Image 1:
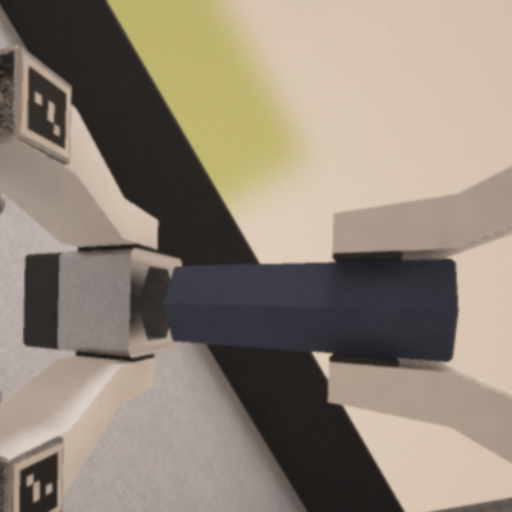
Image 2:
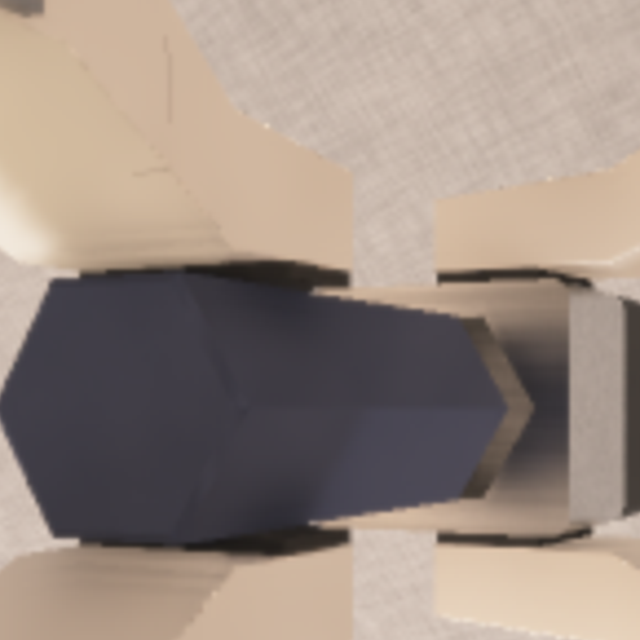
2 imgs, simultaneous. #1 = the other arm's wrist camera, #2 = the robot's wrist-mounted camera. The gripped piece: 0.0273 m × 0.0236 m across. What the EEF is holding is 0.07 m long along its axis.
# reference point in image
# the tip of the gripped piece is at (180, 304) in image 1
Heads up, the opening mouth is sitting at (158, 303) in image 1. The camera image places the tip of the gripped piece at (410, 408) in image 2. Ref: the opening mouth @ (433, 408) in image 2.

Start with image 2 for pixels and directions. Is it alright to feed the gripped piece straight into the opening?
Yes. It's lined up and straight, so push it straight in.

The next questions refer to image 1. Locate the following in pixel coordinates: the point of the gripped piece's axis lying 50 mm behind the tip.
(354, 308)

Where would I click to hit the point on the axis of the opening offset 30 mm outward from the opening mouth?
(247, 305)

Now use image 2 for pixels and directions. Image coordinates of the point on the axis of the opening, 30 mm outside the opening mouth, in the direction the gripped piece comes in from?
(340, 408)

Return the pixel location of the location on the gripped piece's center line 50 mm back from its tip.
(222, 408)

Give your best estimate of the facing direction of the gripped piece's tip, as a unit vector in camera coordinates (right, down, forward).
[0.49, -0.01, 0.87]

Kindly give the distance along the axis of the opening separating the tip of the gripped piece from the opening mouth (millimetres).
8.3 mm

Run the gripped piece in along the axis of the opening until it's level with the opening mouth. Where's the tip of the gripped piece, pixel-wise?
(433, 408)

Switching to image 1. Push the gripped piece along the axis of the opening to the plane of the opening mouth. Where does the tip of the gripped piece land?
(158, 303)
